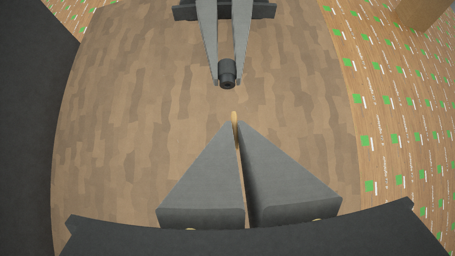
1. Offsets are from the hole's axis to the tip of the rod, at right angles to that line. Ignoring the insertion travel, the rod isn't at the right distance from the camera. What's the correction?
Move it farther from the camera.

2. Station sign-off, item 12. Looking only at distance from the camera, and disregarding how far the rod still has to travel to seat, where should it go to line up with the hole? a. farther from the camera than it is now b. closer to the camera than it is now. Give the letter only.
a

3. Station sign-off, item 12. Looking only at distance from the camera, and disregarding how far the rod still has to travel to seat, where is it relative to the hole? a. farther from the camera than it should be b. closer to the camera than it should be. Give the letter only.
b

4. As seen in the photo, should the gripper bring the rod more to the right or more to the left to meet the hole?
It should bring it more to the left.

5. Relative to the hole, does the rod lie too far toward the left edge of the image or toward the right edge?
It lies too far toward the right edge.

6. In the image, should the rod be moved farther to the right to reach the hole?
No
